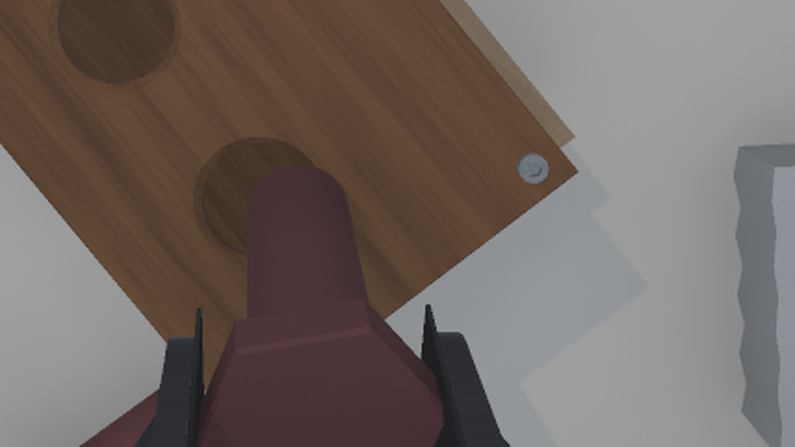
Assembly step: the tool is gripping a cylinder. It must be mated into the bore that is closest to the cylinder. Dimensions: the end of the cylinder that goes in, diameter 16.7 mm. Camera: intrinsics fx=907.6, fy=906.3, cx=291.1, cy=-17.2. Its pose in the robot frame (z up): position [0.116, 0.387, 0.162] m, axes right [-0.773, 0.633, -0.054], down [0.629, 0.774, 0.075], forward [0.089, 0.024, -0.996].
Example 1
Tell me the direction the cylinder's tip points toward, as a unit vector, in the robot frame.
[-0.04, -0.20, -0.98]

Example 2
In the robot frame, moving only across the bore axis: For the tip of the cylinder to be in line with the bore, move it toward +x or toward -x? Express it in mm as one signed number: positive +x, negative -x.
4.9

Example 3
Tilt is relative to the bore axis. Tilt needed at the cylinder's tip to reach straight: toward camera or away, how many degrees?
Away, 9°

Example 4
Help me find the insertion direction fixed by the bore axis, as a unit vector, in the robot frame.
[0.00, 0.00, -1.00]

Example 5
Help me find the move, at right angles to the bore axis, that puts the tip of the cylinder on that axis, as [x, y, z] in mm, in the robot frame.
[4.9, -4.5, 0.0]

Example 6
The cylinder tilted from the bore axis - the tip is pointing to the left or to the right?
left

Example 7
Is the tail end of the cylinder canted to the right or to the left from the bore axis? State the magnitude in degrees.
right, 7°

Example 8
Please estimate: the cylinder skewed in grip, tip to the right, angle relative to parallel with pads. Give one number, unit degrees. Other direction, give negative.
0
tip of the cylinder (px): (298, 211)
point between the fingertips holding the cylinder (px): (312, 358)
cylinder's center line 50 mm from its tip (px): (320, 430)
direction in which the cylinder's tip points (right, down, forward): [-0.04, -0.25, 0.97]
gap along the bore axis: 2.6 mm
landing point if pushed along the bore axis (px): (298, 206)
